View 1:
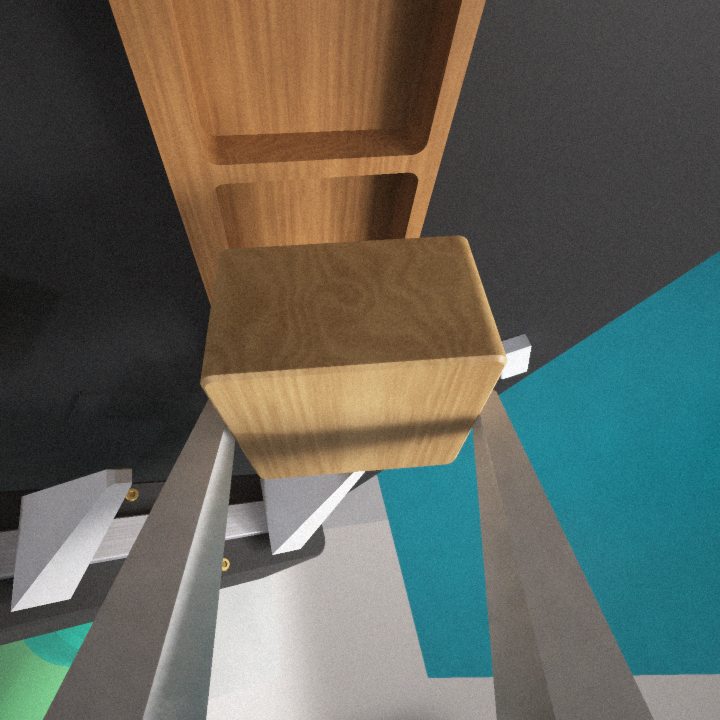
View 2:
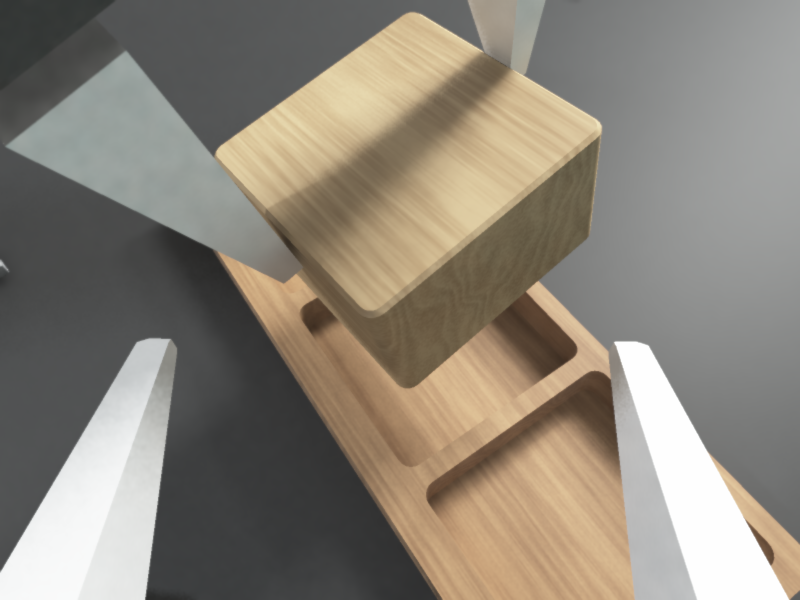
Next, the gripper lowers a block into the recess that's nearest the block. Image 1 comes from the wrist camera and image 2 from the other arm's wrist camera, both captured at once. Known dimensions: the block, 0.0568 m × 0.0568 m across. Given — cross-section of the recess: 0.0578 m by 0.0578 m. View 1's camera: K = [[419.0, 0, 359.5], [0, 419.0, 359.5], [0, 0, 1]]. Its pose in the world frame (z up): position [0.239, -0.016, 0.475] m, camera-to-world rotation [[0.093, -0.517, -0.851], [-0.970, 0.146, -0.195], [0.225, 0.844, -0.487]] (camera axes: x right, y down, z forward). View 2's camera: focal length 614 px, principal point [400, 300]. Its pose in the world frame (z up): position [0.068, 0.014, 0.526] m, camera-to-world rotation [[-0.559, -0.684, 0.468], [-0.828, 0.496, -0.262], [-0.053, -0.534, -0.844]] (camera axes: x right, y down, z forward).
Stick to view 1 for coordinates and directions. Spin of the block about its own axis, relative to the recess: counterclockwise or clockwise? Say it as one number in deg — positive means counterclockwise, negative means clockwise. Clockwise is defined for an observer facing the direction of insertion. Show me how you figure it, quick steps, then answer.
Across its leading end, its midline runs from [247, 326] to [444, 313]
Matched to the recess, that would run from [246, 321] to [443, 318]
So it's rolled about 5° counterclockwise
Final answer: +5

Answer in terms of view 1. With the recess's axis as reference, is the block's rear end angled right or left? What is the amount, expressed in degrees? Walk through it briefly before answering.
Leading end at [347, 319]
30 mm back along its center line: [356, 417]
If it were straight, that would be at [373, 417]
The difference has a component of 16.6 px left
At about 4.14 px/mm, that's 16.6 / 4.14 = 4.0 mm
Its rear end leans asin(4.0 / 30) = 8° that way, so its leading end points right
Final answer: Left, 8 degrees

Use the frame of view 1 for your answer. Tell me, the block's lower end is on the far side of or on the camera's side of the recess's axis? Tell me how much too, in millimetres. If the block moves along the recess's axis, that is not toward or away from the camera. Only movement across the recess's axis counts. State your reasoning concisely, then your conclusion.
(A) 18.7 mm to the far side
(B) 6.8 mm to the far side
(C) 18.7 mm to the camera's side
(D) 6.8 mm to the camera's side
View 1: leading end at [347, 319], recess at [319, 255]
View 2: leading end at [422, 238], recess at [434, 330]
Let g be the gap along the axis, d the offset away from view 1's camera, and s the offset to the right in view 1
s ≈ 3.4 mm
In view 1 it looks 18.6 mm out along the axis: 0.72 g + 0.69 d - 0.01 s = 18.6
In view 2 it looks 22.1 mm out along the axis: 0.49 g - 0.6 d + 0.63 s = 22.1
Solving: g = 32.4 mm, d = -6.8 mm
Final answer: D

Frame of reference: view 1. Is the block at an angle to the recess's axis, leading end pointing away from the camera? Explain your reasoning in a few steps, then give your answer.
Leading end at [347, 319]
30 mm back along its center line: [356, 417]
If it were straight, that would be at [373, 417]
The difference has a component of 3.3 px towards the camera
At about 1.52 px/mm, that's 3.3 / 1.52 = 2.2 mm
Its rear end leans asin(2.2 / 30) = 4° that way, so its leading end points away from the camera
Final answer: Yes

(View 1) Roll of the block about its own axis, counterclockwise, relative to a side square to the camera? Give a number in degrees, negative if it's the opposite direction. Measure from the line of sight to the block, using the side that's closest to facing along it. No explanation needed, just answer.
-2
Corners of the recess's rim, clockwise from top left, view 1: [209, 184], [420, 171], [389, 300], [242, 319]
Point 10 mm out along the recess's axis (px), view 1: [325, 278]
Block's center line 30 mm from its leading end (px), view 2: [397, 153]
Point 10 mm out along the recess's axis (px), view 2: [433, 311]
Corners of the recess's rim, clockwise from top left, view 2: [294, 310], [455, 218], [583, 351], [407, 472]
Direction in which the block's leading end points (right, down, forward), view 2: [0.20, 0.49, 0.85]
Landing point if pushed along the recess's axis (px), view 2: [425, 308]
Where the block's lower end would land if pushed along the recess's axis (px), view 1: [325, 238]

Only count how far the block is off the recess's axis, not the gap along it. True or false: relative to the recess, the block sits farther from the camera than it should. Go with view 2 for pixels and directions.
True

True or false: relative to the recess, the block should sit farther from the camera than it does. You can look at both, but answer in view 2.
False
